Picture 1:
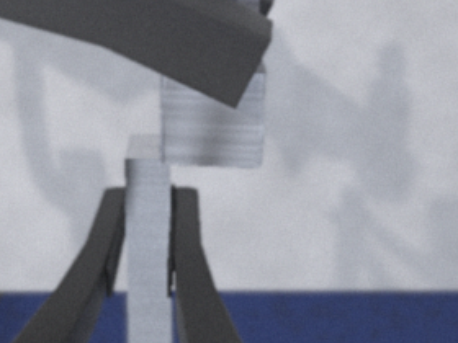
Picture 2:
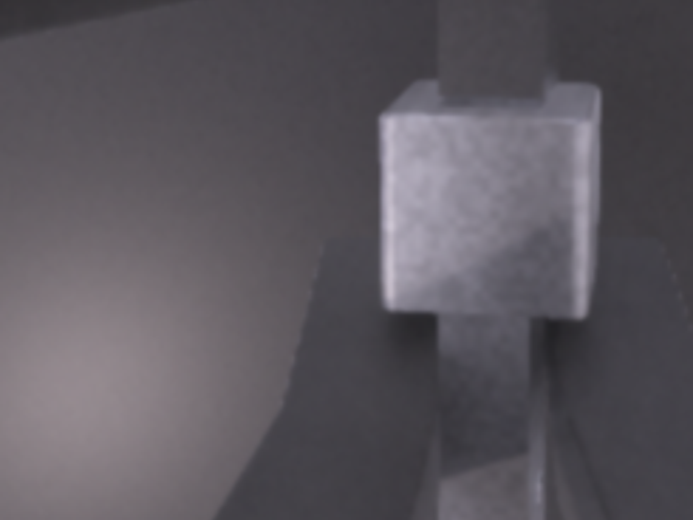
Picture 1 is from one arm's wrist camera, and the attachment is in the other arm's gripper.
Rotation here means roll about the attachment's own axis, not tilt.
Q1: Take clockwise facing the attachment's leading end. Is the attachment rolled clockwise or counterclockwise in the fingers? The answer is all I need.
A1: Clockwise
